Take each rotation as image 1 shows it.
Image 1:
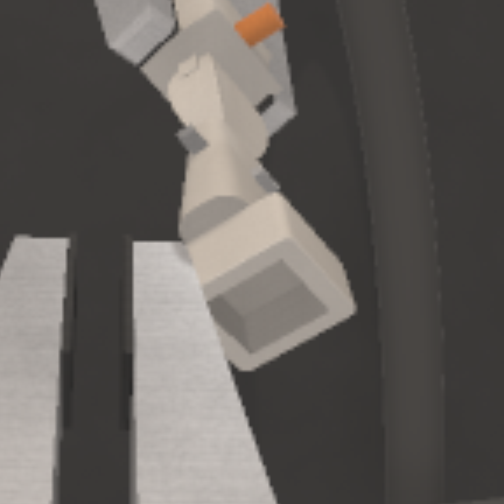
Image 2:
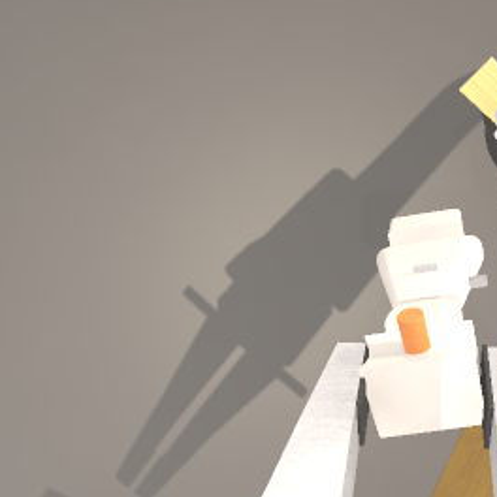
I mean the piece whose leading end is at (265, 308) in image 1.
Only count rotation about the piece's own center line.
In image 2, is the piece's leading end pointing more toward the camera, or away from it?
Away
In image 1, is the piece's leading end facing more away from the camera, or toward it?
Toward
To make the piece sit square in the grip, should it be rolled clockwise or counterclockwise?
Counterclockwise
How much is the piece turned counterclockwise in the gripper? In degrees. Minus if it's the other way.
-12
